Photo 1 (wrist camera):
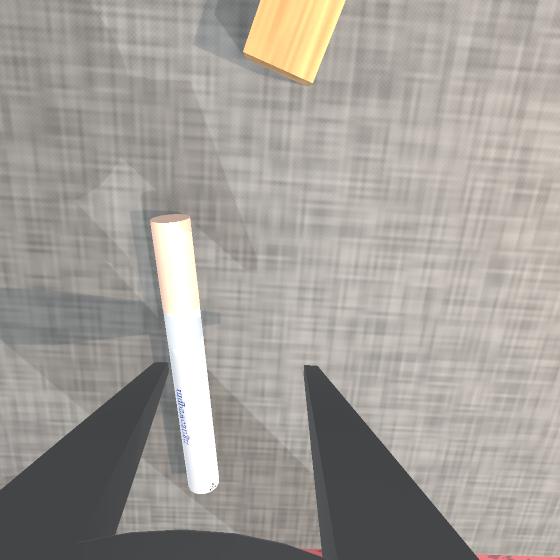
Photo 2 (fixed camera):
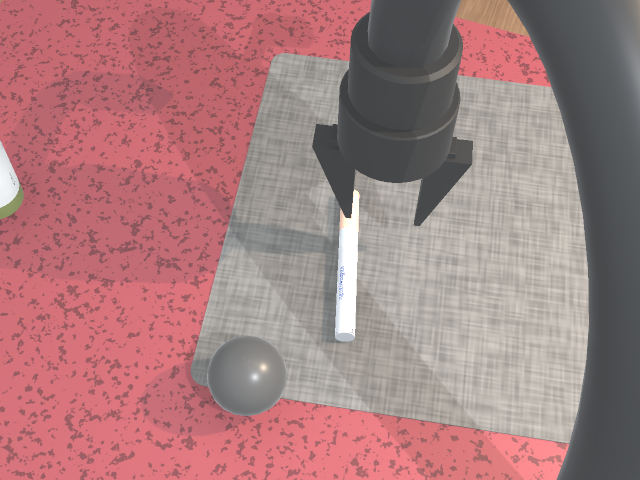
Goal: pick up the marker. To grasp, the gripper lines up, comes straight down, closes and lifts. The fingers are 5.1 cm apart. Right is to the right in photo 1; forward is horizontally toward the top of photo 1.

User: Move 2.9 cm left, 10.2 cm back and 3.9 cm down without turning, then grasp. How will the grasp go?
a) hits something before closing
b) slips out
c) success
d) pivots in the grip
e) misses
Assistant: e

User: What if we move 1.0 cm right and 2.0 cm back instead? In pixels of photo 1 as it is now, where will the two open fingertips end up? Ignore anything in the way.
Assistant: (197, 411) and (326, 413)

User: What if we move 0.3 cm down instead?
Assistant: (170, 362) and (303, 365)

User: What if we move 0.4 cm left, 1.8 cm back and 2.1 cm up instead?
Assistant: (147, 442) and (294, 444)
